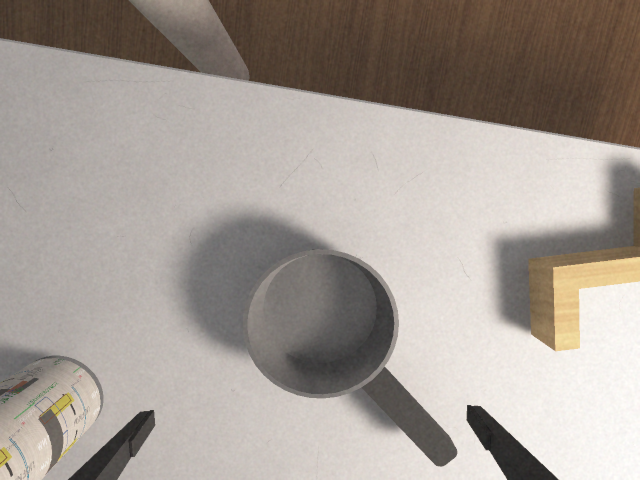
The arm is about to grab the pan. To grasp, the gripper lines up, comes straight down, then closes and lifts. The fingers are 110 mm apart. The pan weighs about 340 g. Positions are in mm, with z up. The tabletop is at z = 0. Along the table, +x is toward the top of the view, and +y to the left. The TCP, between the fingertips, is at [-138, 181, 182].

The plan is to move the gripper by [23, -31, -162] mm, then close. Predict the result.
A finger hits the pan on the way in.

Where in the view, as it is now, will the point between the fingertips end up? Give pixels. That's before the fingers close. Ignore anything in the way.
[352, 258]

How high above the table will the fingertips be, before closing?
19 mm
